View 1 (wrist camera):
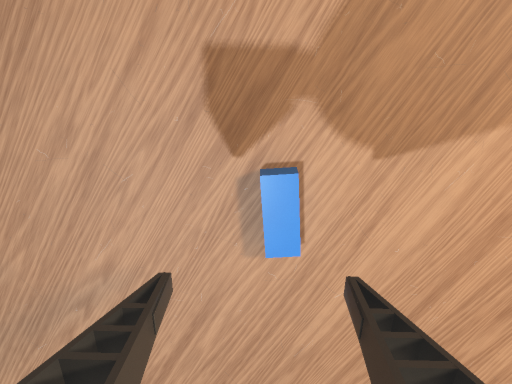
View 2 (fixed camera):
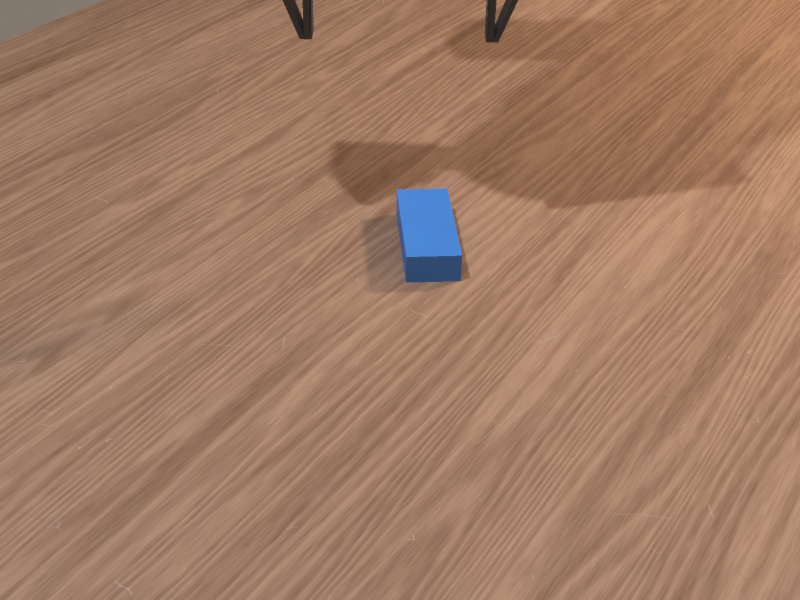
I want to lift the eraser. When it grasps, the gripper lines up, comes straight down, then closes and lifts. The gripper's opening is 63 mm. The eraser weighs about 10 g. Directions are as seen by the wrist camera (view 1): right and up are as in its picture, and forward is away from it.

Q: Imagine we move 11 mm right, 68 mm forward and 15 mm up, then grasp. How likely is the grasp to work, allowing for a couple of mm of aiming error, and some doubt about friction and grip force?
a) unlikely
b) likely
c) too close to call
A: a
